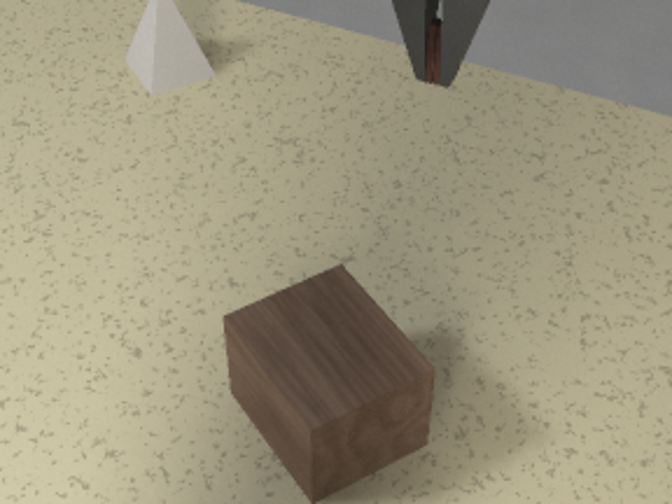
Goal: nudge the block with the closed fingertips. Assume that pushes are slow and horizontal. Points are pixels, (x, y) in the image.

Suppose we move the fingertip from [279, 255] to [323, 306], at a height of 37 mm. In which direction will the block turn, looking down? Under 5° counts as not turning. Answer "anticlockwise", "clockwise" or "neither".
clockwise
